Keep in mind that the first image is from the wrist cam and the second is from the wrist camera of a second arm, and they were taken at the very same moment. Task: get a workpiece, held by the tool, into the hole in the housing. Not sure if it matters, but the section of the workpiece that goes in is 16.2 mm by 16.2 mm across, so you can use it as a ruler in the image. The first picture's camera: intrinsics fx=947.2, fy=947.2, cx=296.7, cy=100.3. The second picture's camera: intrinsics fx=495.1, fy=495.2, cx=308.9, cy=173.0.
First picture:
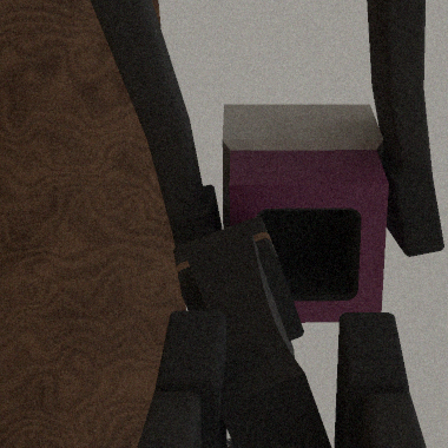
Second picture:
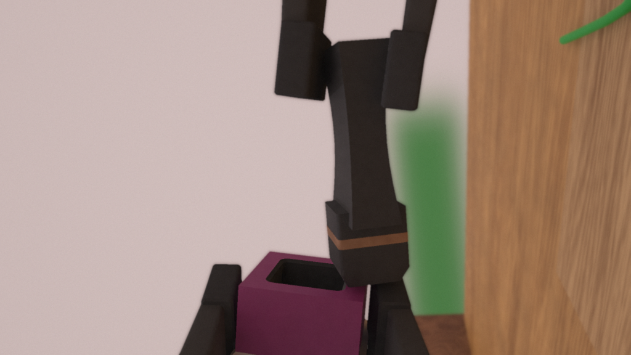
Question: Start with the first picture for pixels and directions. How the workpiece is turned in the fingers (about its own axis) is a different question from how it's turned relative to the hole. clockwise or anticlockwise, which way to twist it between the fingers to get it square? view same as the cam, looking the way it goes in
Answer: clockwise
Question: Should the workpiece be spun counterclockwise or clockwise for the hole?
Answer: Clockwise
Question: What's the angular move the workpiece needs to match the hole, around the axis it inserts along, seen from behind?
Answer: 18 degrees clockwise
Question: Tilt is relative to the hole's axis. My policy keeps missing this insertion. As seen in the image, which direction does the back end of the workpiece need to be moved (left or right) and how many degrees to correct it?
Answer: Left, 9 degrees
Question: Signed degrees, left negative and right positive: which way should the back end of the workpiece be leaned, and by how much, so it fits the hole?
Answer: -9°
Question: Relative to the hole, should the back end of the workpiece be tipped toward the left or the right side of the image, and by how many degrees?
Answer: Toward the left side, 9 degrees
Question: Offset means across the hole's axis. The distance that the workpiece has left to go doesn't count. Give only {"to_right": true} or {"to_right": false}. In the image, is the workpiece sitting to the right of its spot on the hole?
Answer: {"to_right": false}
